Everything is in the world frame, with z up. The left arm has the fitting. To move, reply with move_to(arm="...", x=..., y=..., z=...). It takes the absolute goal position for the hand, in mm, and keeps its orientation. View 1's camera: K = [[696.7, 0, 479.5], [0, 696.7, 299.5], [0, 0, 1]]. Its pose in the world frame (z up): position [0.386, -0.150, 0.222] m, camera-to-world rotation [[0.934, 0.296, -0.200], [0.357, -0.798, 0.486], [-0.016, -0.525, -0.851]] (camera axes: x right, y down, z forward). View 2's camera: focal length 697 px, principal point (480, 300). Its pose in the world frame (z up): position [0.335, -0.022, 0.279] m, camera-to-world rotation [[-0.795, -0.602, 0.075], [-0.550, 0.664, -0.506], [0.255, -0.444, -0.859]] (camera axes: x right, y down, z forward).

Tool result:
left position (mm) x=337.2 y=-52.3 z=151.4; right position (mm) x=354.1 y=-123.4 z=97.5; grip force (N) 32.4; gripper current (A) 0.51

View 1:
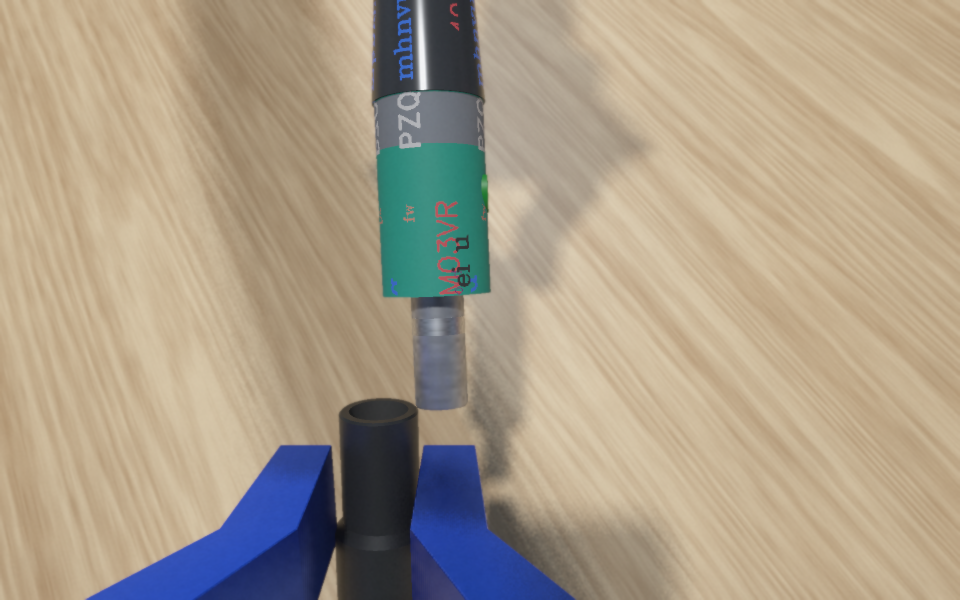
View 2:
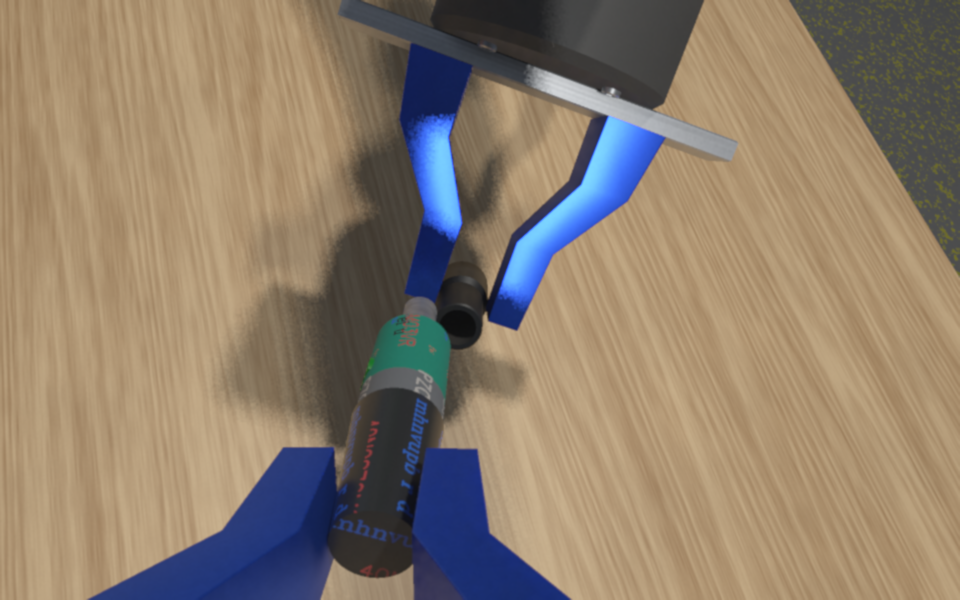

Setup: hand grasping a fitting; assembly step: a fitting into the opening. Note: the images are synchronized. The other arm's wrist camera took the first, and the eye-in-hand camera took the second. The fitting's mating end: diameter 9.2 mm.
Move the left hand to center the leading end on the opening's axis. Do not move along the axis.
move_to(arm="left", x=326.2, y=-55.3, z=150.4)
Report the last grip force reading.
32.4 N
